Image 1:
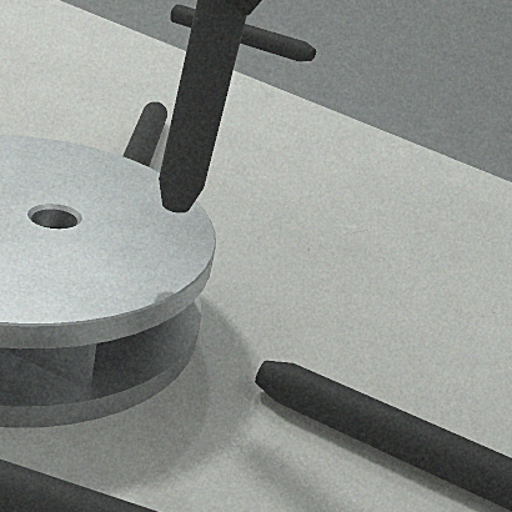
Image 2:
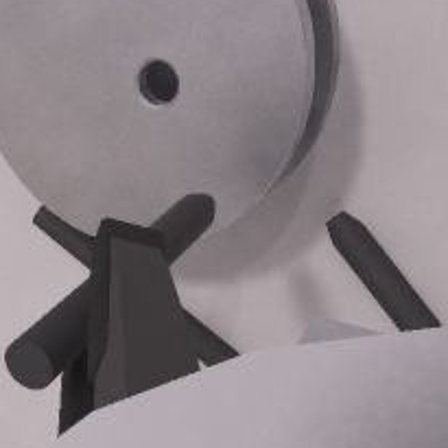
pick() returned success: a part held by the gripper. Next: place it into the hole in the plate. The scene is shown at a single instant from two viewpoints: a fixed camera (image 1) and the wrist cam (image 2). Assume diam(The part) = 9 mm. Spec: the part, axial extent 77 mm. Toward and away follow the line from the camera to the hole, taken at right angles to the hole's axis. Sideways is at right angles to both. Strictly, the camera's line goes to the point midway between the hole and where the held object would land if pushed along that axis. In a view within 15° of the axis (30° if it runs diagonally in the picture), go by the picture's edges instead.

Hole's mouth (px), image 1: (54, 216)
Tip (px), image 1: (175, 206)
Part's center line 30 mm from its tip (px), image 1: (209, 61)
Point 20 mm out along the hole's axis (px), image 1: (62, 133)
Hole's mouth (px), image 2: (156, 84)
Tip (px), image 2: (204, 204)
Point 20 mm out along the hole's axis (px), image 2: (115, 101)
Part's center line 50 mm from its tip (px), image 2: (105, 294)
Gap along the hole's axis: 14 mm
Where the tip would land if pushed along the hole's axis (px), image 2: (227, 187)
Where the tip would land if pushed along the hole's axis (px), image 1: (165, 265)

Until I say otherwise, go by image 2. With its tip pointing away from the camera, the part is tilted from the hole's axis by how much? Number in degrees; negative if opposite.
1.3

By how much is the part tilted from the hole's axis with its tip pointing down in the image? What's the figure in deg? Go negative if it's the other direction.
-2.6

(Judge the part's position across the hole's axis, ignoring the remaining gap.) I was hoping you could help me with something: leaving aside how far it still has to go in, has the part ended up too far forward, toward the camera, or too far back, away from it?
forward

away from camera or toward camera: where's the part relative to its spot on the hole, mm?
toward camera, 3 mm
